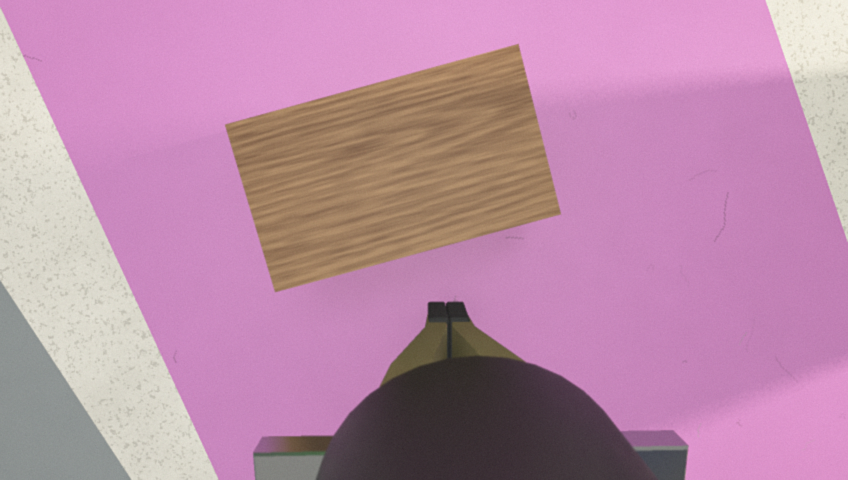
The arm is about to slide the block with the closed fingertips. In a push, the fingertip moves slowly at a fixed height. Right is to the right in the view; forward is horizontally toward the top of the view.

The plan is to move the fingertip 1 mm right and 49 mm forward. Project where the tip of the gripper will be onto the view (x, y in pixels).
(449, 204)

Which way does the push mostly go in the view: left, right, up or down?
up

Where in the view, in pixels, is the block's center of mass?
(398, 176)

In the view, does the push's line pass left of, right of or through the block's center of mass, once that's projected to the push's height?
Right of it

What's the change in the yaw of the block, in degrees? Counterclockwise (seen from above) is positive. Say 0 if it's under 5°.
22
